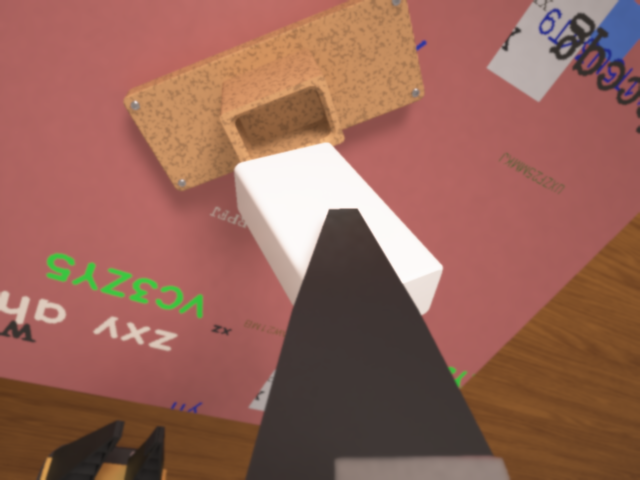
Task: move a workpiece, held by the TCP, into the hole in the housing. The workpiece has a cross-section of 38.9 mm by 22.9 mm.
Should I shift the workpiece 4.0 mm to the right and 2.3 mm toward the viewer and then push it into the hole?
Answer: No. Tilt the workpiece's back end 17° to the left and 13° toward the viewer, pivoting on its tip. Turn it 19° anticlockwise, as seen from its back end. Then make that move, and guide it straight in.
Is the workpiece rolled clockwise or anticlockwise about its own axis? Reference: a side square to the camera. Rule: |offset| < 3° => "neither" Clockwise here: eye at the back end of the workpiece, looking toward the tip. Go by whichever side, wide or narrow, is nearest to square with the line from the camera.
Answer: clockwise
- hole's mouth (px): (284, 128)
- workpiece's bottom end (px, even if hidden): (284, 176)
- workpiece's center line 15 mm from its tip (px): (301, 199)
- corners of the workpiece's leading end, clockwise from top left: (235, 164), (329, 142), (325, 186), (239, 210)
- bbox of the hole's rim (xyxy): [232, 88, 333, 166]
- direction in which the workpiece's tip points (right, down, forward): [-0.45, -0.64, 0.62]
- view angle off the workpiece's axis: 43°
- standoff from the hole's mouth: 40.8 mm
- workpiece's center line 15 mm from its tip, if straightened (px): (287, 196)
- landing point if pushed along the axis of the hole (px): (276, 135)
